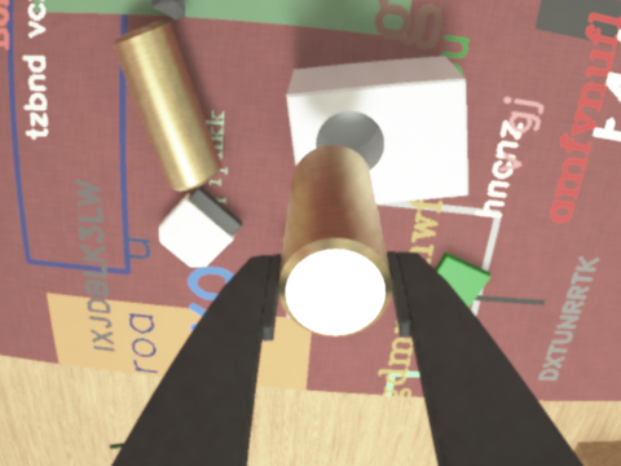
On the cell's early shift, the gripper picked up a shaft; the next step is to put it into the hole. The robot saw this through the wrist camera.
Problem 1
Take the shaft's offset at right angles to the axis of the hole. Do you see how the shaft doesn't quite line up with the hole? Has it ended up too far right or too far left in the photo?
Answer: It's ended up too far left.

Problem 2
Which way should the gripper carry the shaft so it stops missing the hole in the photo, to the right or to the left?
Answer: It should carry it to the right.

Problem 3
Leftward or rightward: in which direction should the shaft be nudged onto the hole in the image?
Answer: Rightward
